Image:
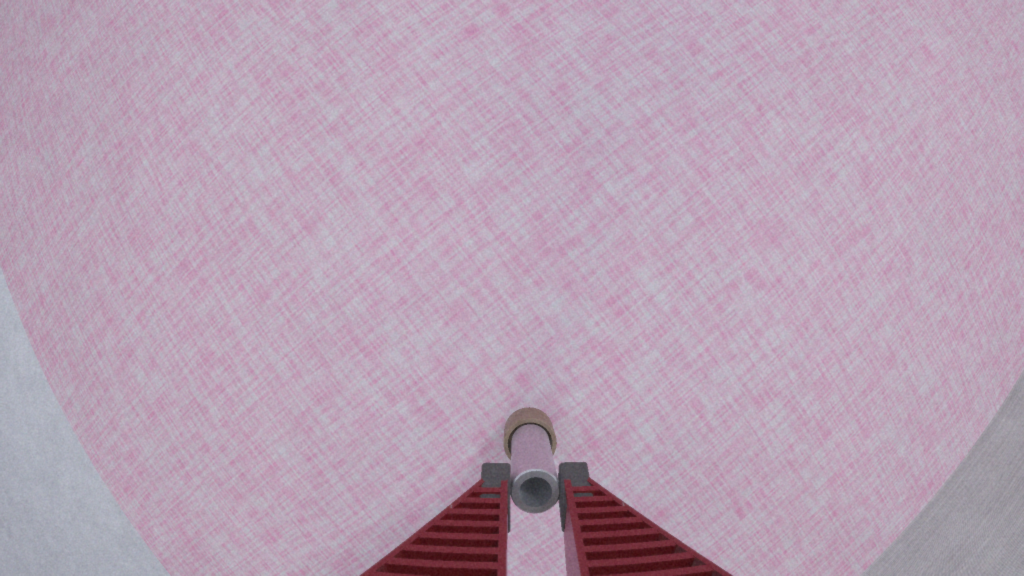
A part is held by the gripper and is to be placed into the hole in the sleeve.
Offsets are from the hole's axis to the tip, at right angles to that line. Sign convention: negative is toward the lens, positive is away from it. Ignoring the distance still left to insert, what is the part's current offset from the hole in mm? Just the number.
-1.2

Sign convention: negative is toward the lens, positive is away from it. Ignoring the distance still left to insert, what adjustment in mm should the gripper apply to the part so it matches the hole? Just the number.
1.2

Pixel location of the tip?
(530, 442)

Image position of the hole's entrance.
(530, 443)

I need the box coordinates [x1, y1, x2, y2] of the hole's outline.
[507, 422, 552, 464]

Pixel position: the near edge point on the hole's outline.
(527, 422)

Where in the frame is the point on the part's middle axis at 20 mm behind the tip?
(532, 459)

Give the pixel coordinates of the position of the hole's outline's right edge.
(552, 441)

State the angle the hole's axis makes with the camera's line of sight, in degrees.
17.1°

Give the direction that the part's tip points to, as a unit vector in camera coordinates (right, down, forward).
[0.01, 0.01, 1.00]

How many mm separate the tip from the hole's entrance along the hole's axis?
1.9 mm

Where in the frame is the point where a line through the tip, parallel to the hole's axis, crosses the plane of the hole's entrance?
(530, 440)
